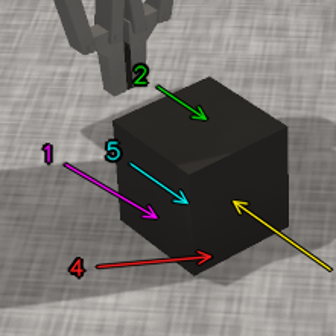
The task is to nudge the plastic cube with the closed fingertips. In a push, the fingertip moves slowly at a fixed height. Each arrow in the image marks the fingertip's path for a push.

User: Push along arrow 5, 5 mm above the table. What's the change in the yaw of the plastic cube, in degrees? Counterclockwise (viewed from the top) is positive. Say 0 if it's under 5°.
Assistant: 0
